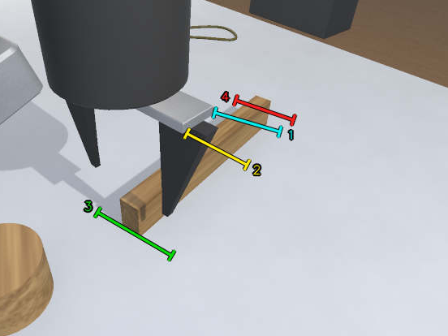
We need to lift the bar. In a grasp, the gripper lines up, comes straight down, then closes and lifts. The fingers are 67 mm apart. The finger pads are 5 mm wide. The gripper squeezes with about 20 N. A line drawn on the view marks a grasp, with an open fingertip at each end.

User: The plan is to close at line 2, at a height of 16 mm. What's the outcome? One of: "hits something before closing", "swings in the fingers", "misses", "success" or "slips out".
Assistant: success
